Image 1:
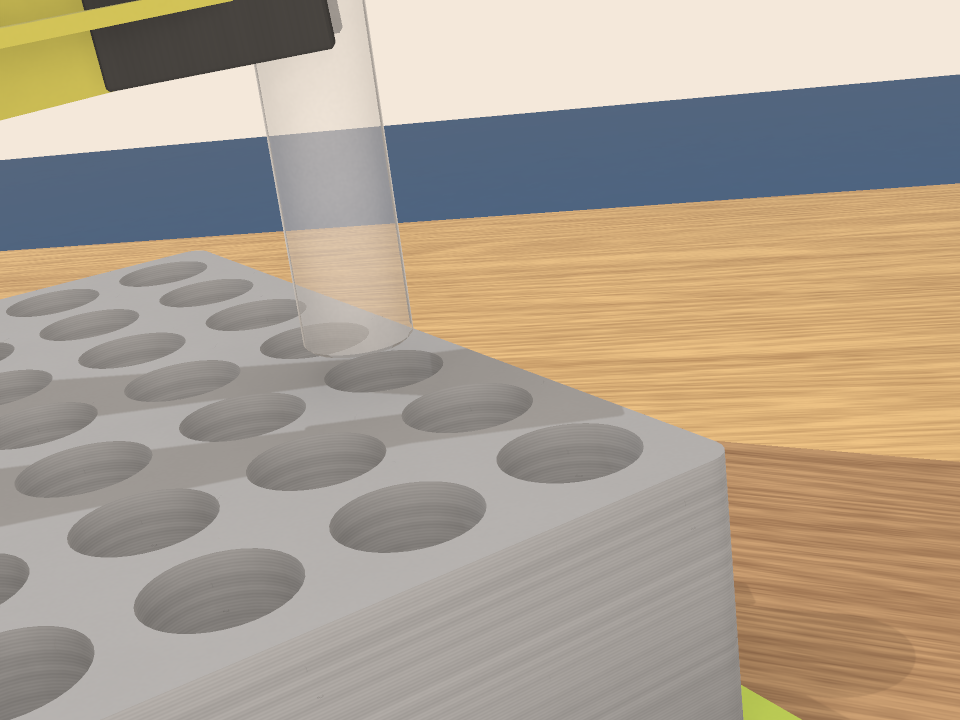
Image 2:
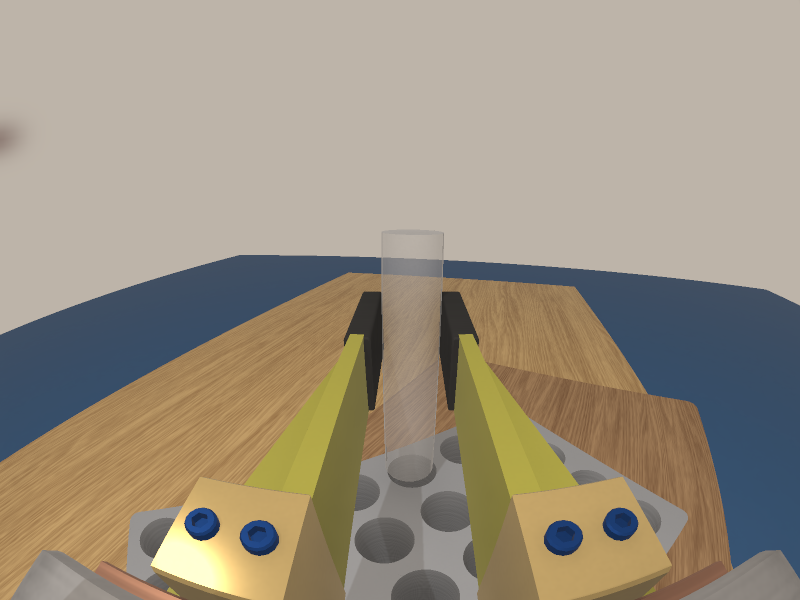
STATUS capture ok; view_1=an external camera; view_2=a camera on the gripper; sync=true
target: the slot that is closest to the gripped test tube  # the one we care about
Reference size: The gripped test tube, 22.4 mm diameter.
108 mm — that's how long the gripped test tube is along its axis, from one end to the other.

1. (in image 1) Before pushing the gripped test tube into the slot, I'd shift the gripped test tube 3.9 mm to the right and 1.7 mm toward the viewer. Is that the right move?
Yes. It's already straight, so go ahead.
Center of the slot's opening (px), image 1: [383, 370]
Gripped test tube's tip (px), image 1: [359, 340]
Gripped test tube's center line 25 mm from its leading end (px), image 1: [339, 220]
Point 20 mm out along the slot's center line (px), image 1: [369, 275]
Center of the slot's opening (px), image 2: [412, 470]
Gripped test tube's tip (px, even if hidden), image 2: [409, 466]
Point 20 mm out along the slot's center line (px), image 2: [411, 440]
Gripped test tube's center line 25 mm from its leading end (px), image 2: [409, 426]
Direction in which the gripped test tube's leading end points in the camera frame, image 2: [-0.01, 0.96, 0.28]
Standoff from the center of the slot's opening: 6.6 mm
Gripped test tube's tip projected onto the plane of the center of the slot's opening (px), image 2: [409, 475]
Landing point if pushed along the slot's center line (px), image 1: [364, 370]

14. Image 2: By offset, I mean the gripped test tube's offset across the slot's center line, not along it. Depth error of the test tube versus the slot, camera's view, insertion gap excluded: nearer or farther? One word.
nearer

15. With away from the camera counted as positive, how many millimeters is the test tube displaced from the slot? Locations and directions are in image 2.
-4.0 mm
